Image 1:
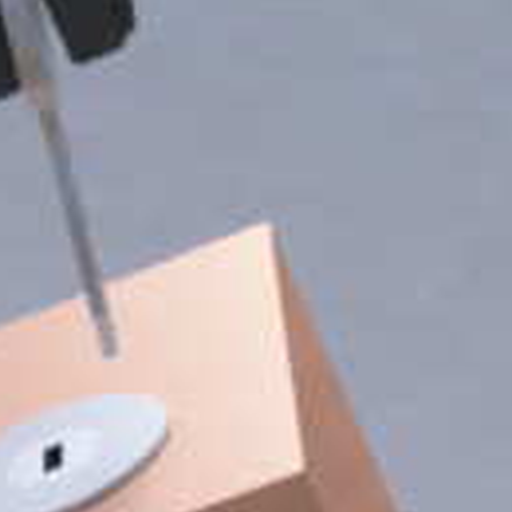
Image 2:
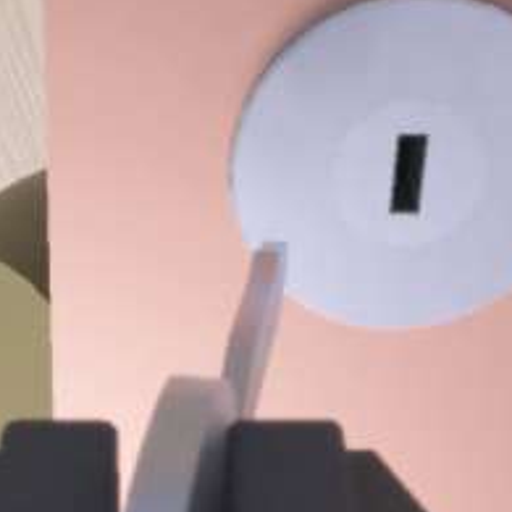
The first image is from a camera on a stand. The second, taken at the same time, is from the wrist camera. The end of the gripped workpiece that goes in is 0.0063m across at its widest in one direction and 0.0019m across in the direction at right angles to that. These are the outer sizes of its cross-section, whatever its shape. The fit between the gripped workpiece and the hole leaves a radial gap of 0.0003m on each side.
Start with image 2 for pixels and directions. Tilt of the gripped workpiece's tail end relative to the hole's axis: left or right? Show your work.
Tip at (275, 252)
30 mm back along its center line: (217, 469)
If it were straight, that would be at (304, 472)
The difference has a component of 83.7 px left
At about 16.52 px/mm, that's 83.7 / 16.52 = 5.1 mm
Its tail end leans asin(5.1 / 30) = 10° that way, so its tip points right
Answer: Left

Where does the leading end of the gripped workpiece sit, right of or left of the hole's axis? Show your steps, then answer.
Tip at (275, 252), hole at (408, 174)
Gap along the axis ≈ 8.4 mm
Pushed straight in, it lands at (269, 206)
Its miss has a component of 142.2 px left
Scale that way ≈ 12.53 px/mm
Offset = 142.2 / 12.53 = 11.3 mm
Answer: Left

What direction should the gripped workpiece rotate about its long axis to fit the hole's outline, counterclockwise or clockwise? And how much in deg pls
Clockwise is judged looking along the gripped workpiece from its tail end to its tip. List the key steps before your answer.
Across its tip, its midline runs from (263, 251) to (287, 253)
Matched to the hole, that would run from (263, 250) to (287, 253)
So it's rolled about 1° counterclockwise
Answer: Clockwise, 1°
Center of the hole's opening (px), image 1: (52, 458)
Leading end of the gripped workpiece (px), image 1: (110, 353)
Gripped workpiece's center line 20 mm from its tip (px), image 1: (70, 196)
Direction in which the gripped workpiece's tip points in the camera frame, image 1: [0.27, 0.91, 0.32]
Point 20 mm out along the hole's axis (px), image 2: (445, 289)
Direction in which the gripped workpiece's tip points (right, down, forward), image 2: [0.18, -0.56, 0.81]
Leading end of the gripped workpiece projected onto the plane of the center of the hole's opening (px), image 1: (139, 414)
